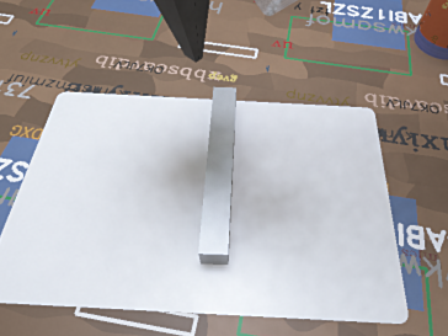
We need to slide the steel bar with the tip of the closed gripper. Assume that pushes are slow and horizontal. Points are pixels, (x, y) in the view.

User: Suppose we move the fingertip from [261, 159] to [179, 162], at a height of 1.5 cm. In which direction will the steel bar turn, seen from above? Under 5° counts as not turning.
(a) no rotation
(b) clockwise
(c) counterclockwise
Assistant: c
